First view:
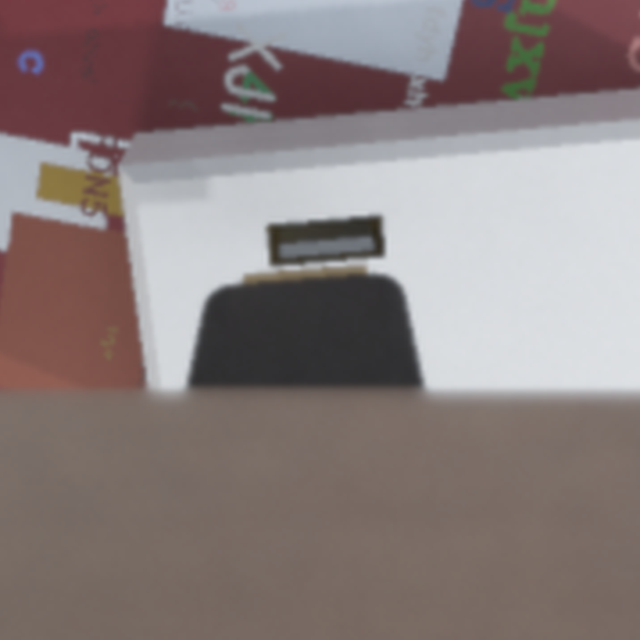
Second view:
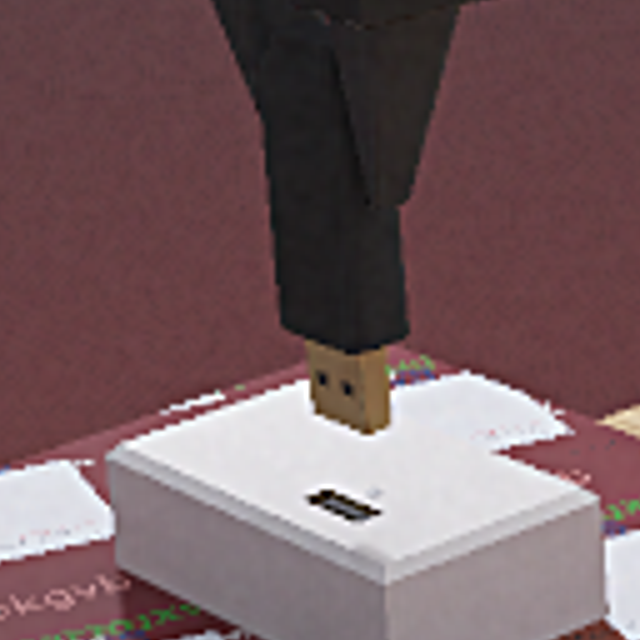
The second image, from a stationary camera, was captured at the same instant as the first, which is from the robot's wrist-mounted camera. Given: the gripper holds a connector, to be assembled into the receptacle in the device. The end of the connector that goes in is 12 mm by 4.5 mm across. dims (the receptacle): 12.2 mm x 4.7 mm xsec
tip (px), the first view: (306, 290)
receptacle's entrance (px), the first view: (326, 241)
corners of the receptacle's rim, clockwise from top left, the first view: (264, 223), (383, 213), (386, 258), (269, 268)
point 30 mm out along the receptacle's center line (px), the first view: (330, 340)
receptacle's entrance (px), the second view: (342, 505)
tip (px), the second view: (352, 420)
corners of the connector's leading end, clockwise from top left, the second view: (311, 414), (338, 404), (394, 427), (366, 437)
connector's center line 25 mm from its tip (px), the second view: (335, 235)
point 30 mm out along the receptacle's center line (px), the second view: (322, 285)
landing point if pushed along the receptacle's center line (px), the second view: (360, 507)
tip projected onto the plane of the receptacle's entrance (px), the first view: (306, 255)

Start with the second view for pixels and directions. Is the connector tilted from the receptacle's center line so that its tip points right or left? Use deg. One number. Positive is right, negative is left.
0

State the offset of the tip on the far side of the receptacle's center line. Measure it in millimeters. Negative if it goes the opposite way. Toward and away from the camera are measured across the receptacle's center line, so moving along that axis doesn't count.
-1.0

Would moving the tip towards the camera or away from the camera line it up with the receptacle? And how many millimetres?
1.0 mm away

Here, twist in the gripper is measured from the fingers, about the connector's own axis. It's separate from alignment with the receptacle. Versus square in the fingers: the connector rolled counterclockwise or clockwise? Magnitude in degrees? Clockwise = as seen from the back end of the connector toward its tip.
5 degrees counterclockwise

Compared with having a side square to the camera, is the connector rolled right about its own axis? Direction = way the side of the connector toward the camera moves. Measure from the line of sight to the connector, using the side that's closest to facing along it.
yes
